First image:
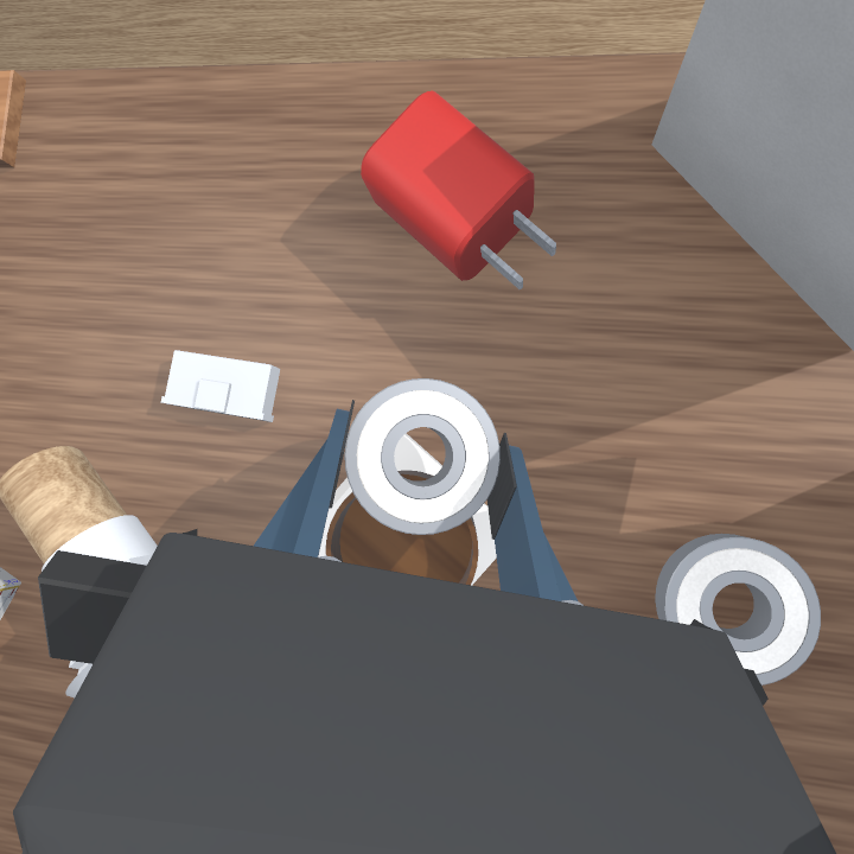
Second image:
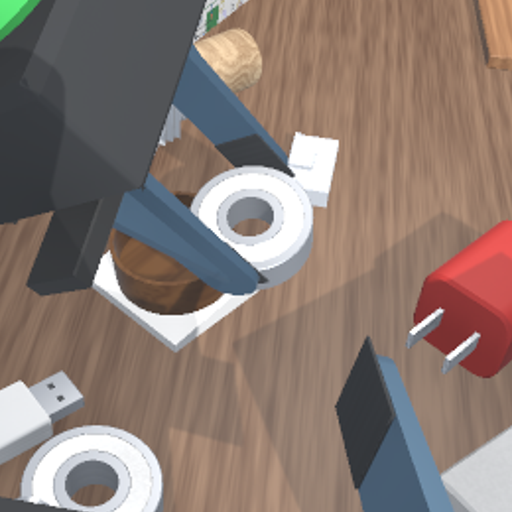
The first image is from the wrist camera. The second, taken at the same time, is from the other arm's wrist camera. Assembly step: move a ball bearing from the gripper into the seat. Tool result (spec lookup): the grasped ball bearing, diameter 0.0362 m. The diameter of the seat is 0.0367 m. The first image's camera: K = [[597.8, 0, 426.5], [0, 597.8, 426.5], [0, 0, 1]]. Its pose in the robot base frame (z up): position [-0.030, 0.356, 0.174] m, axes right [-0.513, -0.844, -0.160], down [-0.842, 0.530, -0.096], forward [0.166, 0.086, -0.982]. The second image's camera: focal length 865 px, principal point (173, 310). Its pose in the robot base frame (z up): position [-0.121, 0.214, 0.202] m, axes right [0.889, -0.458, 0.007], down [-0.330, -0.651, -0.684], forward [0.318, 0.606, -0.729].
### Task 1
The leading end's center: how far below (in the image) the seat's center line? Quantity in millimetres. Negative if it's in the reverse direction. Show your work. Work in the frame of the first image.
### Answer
Leading end at (418, 453), seat at (401, 550)
Gap along the axis ≈ 4.3 mm
Pushed straight in, it lands at (419, 453)
Its miss has a component of 98.0 px toward the top of the picture
Scale that way ≈ 3.9 px/mm
Offset = 98.0 / 3.9 = 25.1 mm
Final answer: -25.1

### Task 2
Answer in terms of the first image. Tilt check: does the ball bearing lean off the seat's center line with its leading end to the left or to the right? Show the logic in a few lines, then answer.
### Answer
Leading end at (418, 453)
10 mm back along its center line: (423, 456)
If it were straight, that would be at (415, 455)
The difference has a component of 7.7 px to the right
At about 4.29 px/mm, that's 7.7 / 4.29 = 1.8 mm
Its back end leans asin(1.8 / 10) = 10° that way, so its leading end points to the left
Final answer: Left

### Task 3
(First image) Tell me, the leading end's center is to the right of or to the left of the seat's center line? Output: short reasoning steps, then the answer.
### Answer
Leading end at (418, 453), seat at (401, 550)
Gap along the axis ≈ 4.3 mm
Pushed straight in, it lands at (419, 453)
Its miss has a component of 18.0 px to the right
Scale that way ≈ 3.89 px/mm
Offset = 18.0 / 3.89 = 4.6 mm
Final answer: Right

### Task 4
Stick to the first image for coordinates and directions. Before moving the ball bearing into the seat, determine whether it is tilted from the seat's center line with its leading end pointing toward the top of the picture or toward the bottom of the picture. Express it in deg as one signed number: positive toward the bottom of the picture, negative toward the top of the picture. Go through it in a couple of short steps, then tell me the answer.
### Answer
Leading end at (418, 453)
10 mm back along its center line: (423, 456)
If it were straight, that would be at (415, 455)
The difference has a component of 1.0 px toward the bottom of the picture
At about 4.3 px/mm, that's 1.0 / 4.3 = 0.2 mm
Its back end leans asin(0.2 / 10) = 1° that way, so its leading end points toward the top of the picture
Final answer: -1
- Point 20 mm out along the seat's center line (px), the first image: (392, 569)
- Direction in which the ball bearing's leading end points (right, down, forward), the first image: [-0.13, -0.02, 0.99]
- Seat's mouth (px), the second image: (171, 236)
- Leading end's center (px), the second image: (252, 237)
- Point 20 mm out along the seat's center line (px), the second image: (165, 190)
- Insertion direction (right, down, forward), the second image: [0.09, 0.61, 0.79]
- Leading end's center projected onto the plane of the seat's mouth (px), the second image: (252, 247)

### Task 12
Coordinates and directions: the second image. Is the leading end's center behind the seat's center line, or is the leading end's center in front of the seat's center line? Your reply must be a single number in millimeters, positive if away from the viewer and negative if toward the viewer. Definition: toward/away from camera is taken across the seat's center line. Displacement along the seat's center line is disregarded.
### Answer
-7.4

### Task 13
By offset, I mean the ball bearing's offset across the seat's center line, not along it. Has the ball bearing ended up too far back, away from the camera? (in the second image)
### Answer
No
